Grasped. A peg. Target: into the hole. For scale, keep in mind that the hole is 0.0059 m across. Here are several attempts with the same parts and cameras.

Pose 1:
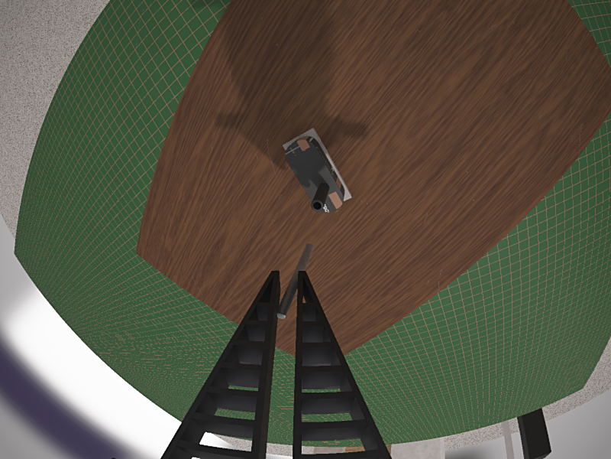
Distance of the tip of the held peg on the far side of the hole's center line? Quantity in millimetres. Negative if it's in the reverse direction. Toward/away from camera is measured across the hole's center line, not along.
14.4
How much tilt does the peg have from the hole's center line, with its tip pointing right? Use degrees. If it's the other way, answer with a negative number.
3
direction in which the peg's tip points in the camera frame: [0.27, -0.57, 0.78]

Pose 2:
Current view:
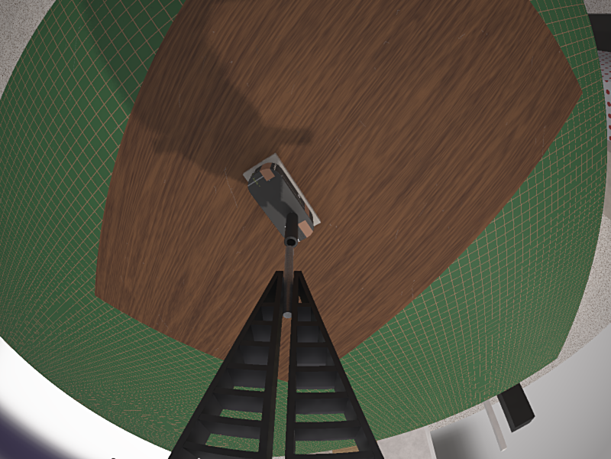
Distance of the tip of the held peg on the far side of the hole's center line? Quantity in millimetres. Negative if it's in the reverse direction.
2.6
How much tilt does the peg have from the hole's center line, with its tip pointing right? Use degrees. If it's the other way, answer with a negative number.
-1
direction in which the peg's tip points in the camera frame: [-0.03, -0.52, 0.85]
